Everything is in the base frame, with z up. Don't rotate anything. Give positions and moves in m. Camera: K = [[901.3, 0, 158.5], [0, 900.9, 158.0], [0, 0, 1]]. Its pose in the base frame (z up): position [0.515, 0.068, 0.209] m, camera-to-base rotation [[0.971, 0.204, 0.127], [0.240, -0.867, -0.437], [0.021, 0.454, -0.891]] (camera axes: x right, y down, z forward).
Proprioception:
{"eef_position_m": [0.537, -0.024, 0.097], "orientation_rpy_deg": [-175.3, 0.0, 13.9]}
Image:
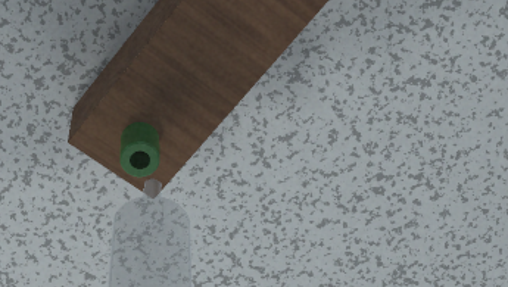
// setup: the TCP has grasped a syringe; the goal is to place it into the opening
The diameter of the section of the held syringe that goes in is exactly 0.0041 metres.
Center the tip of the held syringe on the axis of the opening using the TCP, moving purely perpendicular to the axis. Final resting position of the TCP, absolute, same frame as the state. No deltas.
[0.536, -0.032, 0.097]
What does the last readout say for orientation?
[-175.3, 0.0, 13.9]
